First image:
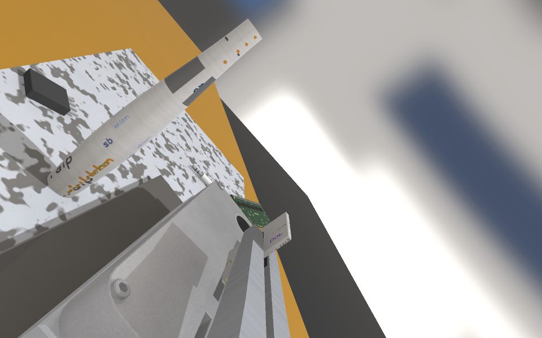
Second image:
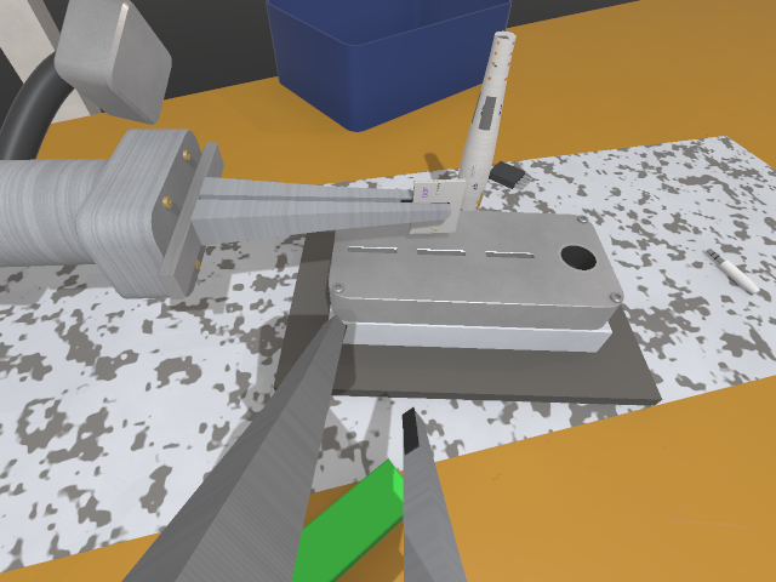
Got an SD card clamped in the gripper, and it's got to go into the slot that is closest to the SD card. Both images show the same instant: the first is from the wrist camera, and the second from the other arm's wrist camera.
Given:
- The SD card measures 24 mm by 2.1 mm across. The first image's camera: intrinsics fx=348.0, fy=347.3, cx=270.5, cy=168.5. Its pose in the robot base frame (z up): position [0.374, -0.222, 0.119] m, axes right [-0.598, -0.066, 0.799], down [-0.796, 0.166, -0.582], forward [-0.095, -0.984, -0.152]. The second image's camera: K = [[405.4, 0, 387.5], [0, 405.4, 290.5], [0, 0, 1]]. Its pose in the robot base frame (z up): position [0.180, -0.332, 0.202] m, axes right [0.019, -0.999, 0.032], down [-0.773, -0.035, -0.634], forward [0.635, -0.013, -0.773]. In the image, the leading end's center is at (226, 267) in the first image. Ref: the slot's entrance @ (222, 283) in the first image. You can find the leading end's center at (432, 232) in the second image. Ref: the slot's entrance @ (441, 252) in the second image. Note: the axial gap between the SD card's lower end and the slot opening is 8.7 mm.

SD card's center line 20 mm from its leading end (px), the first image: (264, 240)
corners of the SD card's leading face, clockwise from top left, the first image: (228, 251), (231, 255), (224, 285), (221, 281)
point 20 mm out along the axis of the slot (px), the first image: (258, 258)
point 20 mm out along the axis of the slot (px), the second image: (446, 223)
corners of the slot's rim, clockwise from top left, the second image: (417, 249), (464, 251), (465, 255), (417, 253)
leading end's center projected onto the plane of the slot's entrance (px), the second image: (430, 243)
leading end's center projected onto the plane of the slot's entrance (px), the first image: (210, 278)

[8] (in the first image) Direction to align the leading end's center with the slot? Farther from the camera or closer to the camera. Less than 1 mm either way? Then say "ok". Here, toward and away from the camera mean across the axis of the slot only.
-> farther

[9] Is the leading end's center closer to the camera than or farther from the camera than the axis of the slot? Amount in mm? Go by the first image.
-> 7.0 mm closer

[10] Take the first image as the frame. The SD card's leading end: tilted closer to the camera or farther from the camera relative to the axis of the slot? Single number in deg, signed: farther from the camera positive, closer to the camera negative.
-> 0

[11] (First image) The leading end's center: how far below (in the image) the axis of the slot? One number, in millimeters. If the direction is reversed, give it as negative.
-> -4.5

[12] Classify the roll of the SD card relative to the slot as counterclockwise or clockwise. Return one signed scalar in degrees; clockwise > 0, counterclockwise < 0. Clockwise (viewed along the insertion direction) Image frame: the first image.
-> -6

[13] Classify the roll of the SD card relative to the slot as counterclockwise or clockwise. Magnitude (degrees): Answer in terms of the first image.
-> 6 deg counterclockwise
